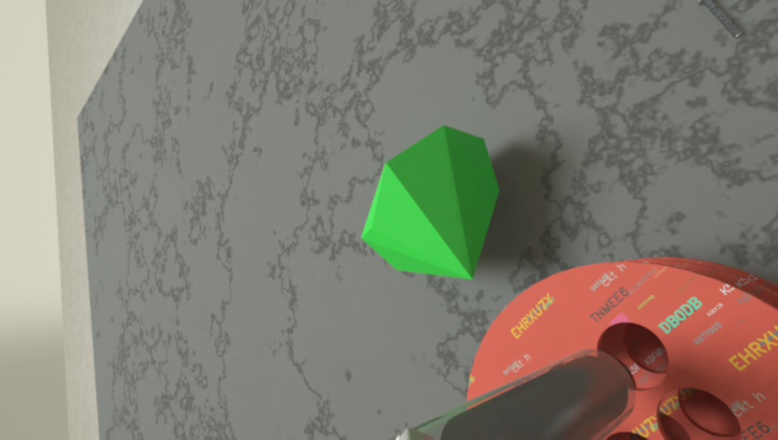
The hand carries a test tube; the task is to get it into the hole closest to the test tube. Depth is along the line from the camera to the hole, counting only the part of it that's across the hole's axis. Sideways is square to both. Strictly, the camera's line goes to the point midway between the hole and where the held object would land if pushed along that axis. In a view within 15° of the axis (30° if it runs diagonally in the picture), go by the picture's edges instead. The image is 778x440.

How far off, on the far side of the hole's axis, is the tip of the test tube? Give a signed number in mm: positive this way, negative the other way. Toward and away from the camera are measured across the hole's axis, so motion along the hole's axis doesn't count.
3.4

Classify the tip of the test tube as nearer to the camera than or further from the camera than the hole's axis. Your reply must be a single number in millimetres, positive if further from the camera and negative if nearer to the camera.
3.4

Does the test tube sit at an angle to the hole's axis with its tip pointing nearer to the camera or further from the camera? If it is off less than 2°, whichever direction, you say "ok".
Nearer
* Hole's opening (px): (630, 356)
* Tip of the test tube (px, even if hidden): (597, 386)
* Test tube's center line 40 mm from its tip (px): (530, 427)
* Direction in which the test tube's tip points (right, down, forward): [0.71, -0.01, 0.70]
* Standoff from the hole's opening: 28.3 mm
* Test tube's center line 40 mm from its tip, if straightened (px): (534, 423)
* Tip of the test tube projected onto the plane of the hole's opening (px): (628, 367)
